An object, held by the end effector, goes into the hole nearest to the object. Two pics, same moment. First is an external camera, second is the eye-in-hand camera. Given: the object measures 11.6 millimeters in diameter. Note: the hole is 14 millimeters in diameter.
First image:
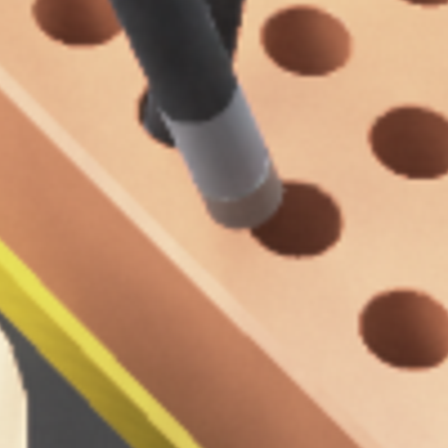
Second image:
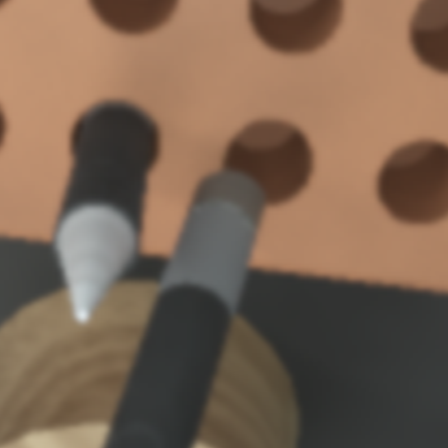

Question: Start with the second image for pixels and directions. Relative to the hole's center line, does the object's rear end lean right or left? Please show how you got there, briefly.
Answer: Leading end at [230, 197]
50 mm back along its center line: [158, 417]
If it were straight, that would be at [237, 325]
The difference has a component of 90.6 px left
At about 7.7 px/mm, that's 90.6 / 7.7 = 11.8 mm
Its rear end leans asin(11.8 / 50) = 14° that way, so its leading end points right
=> left

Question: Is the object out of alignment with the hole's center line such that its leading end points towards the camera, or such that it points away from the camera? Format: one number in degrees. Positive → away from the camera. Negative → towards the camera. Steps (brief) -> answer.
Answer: Leading end at [230, 197]
50 mm back along its center line: [158, 417]
If it were straight, that would be at [237, 325]
The difference has a component of 96.3 px away from the camera
At about 6.87 px/mm, that's 96.3 / 6.87 = 14.0 mm
Its rear end leans asin(14.0 / 50) = 16° that way, so its leading end points towards the camera
=> -16

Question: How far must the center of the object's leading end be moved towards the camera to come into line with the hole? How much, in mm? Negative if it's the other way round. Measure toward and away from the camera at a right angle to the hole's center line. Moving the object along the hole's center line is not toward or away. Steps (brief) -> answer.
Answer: The second image: leading end at [230, 197], hole at [269, 163]
The first image: leading end at [245, 199], hole at [294, 218]
Let g be the gap along the axis, d the offset away from the second image's camera, and s the offset to the right in the second image
s ≈ -6.4 mm
In the second image it looks 4.3 mm out along the axis: 0.3 g + 0.95 d + 0.04 s = 4.3
In the first image it looks 1.2 mm out along the axis: 0.63 g - 0.7 d - 0.33 s = 1.2
Solving: g = 2.9 mm, d = 3.9 mm
=> +3.9

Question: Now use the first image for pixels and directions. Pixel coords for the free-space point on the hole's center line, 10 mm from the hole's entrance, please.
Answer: [303, 174]

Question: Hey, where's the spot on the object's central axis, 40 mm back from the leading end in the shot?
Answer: [175, 41]

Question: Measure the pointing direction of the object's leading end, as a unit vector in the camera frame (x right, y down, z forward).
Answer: [0.21, 0.61, 0.76]

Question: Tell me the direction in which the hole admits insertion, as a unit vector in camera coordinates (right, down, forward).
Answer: [-0.14, 0.70, 0.70]

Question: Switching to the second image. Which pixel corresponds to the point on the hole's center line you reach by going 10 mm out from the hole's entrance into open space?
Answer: [271, 183]

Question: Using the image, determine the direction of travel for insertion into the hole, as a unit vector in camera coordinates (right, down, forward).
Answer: [0.07, -0.46, 0.89]

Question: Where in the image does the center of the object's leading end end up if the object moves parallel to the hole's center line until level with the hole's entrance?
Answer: [230, 191]

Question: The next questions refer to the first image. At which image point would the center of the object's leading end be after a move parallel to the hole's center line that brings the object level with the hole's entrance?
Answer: [243, 211]
